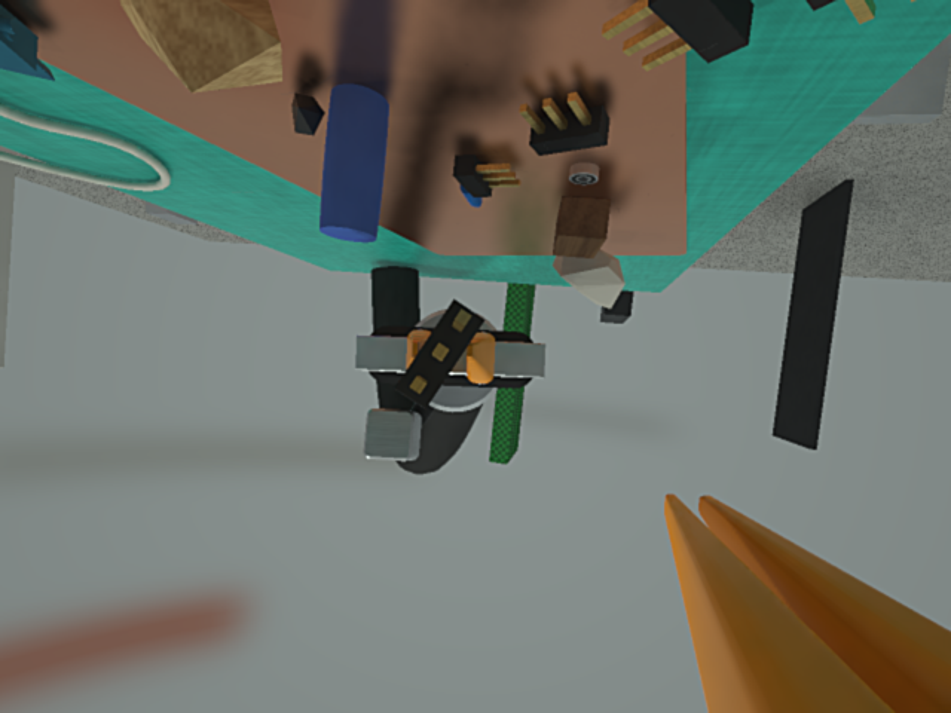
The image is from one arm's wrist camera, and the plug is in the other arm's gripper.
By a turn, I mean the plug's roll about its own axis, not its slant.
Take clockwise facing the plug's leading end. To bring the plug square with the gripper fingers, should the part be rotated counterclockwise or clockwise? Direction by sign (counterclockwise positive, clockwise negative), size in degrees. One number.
31
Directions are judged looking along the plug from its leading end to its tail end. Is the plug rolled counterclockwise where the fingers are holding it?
no
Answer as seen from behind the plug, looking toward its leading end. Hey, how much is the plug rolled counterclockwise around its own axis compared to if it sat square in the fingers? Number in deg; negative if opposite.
31
